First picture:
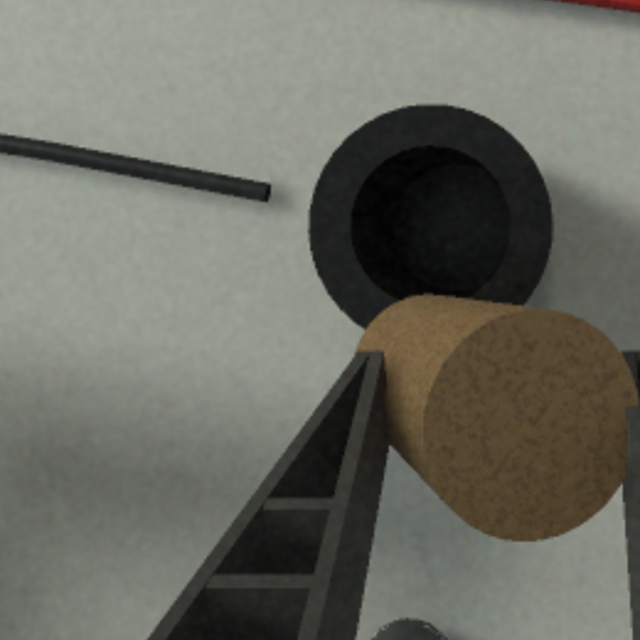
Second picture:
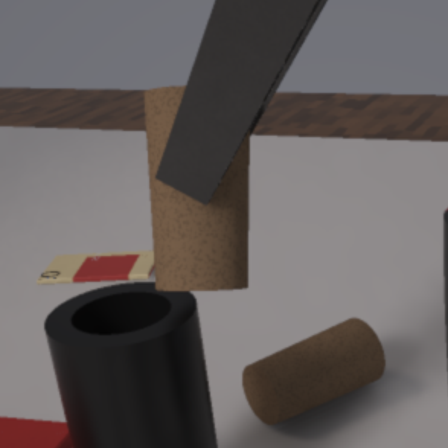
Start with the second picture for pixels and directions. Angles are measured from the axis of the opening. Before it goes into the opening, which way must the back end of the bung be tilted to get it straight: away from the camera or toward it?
The back end must be tilted 20° toward the camera.
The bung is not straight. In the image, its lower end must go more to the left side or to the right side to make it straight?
right
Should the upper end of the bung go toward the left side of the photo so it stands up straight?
Yes
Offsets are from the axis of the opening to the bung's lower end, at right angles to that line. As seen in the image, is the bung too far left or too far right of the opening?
Too far right
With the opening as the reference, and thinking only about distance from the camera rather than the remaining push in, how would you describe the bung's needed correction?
Further from the camera
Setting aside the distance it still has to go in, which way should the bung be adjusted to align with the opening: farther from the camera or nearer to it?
Farther
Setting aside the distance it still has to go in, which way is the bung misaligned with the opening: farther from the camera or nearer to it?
Nearer
